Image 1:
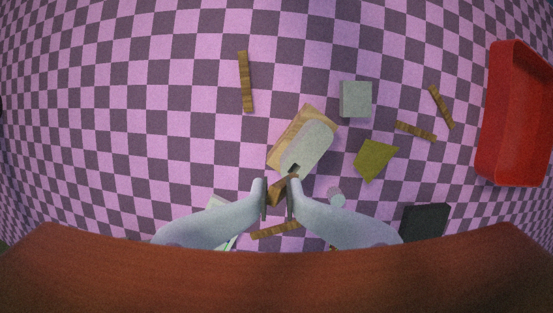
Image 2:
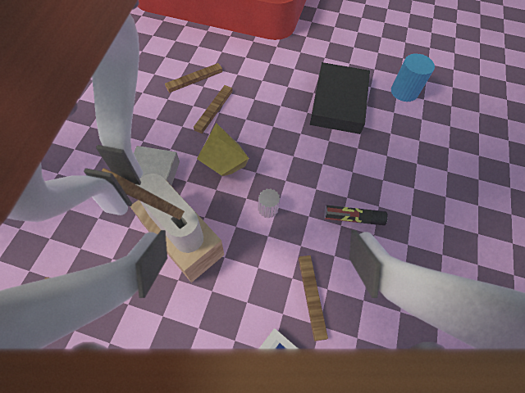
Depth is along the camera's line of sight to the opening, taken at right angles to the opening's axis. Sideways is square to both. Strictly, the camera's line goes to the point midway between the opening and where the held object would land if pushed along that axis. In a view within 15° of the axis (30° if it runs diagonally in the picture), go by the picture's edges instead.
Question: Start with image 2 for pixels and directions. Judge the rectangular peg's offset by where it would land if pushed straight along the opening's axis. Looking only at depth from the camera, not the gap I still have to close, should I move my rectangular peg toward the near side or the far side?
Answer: Toward the far side.
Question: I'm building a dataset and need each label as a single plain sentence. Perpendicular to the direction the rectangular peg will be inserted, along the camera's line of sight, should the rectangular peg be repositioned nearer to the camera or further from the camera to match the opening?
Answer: It should be repositioned further from the camera.
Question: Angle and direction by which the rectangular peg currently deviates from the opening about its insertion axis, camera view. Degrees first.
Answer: 18° counterclockwise
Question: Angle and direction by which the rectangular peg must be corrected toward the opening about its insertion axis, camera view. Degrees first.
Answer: 18° clockwise
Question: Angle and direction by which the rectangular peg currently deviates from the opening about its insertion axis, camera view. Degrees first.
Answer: 18° counterclockwise
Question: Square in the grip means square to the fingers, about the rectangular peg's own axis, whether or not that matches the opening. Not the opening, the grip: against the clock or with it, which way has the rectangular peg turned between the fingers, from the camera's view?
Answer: with
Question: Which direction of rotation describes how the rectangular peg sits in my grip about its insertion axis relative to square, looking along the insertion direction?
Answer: Clockwise
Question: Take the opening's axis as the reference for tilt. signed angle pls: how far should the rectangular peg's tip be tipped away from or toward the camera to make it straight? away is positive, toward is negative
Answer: -2°
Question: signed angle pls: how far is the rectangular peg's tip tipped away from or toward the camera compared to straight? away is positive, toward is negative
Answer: +2°
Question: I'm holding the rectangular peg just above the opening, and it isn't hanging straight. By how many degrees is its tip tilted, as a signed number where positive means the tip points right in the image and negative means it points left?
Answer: 19°
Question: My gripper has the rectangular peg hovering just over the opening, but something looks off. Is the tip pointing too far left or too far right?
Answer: Too far right.
